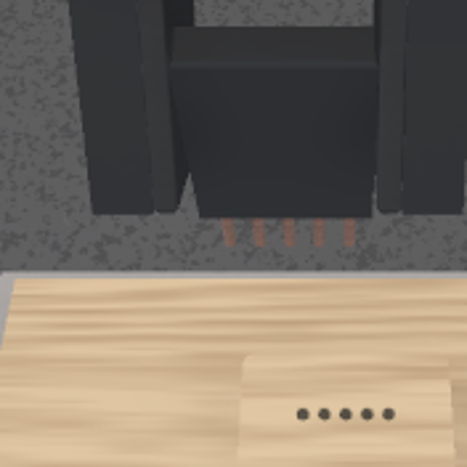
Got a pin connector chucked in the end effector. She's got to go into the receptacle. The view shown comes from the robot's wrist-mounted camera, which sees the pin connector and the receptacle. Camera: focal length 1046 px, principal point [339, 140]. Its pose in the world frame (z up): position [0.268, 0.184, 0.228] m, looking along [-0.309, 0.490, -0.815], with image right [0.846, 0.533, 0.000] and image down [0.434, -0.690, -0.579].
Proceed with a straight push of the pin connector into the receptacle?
No. Shift the pin connector 5.0 mm right. Then push it straight in.
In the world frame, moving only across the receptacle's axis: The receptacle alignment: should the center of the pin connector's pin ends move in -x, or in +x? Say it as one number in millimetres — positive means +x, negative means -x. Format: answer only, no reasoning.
3.9
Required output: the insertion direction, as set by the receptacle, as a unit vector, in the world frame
[0.00, 0.00, -1.00]
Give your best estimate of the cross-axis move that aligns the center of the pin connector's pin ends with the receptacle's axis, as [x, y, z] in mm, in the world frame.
[3.9, 3.2, 0.0]
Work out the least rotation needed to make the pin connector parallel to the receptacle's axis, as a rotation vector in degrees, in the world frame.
[0, 0, 0]
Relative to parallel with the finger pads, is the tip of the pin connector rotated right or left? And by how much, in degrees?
0°
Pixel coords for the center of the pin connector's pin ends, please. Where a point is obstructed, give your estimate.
[289, 241]
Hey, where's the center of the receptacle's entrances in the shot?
[346, 413]
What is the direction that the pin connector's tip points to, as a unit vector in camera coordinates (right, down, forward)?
[0.00, 0.57, 0.82]
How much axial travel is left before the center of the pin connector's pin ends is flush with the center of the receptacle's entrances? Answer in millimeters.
41.8 mm
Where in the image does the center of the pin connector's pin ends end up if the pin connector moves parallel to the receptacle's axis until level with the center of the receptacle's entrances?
[303, 418]
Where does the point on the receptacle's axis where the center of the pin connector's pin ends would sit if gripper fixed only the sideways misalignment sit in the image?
[348, 235]
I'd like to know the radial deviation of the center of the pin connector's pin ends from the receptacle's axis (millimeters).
5.1 mm
